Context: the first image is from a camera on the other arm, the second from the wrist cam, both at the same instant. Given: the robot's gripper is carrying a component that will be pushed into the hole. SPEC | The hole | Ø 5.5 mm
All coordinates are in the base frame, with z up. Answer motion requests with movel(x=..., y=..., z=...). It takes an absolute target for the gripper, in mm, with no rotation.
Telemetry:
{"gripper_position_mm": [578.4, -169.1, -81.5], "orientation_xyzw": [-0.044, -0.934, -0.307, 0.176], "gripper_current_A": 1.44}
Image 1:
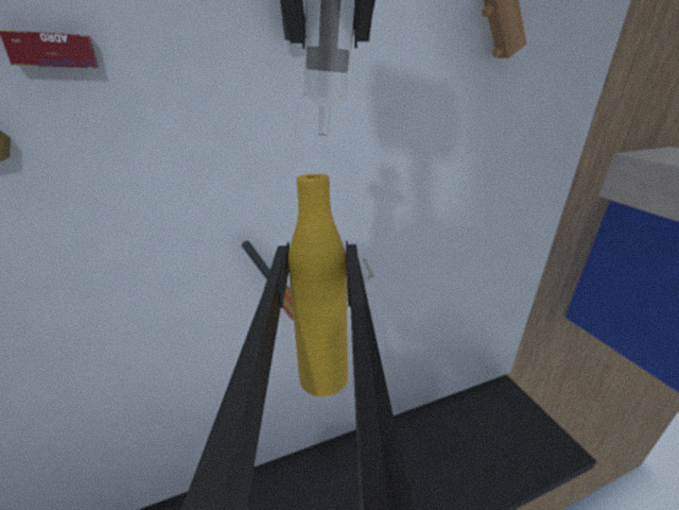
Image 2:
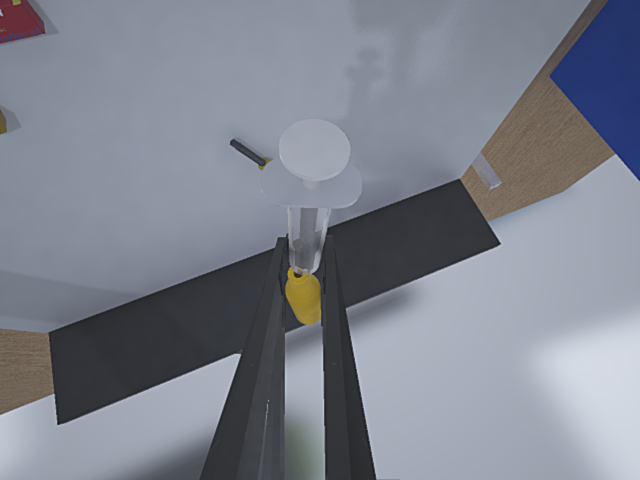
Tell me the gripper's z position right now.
-81.5 mm

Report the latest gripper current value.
1.44 A
